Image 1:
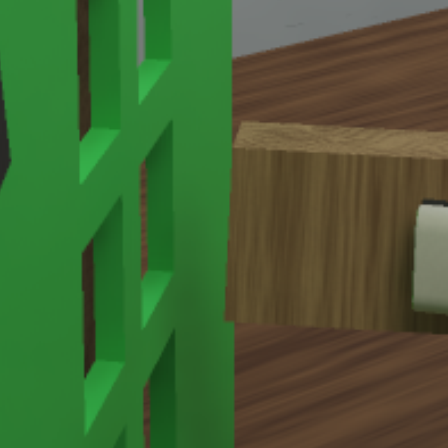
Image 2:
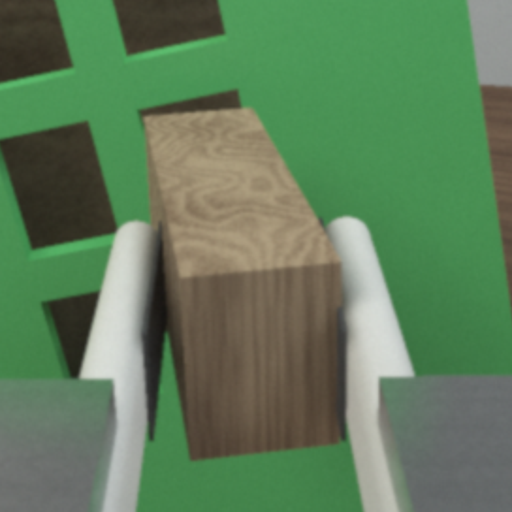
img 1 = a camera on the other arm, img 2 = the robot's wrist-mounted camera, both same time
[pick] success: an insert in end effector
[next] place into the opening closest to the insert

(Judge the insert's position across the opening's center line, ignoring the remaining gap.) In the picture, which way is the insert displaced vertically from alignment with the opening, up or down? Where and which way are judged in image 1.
Up
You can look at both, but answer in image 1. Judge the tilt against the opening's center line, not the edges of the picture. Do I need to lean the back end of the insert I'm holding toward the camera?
Yes.
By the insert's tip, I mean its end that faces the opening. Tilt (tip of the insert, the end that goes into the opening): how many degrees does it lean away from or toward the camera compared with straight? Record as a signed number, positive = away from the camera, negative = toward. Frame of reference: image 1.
-8°
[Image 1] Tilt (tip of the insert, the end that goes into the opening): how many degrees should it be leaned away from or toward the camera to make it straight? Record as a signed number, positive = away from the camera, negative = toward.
8°
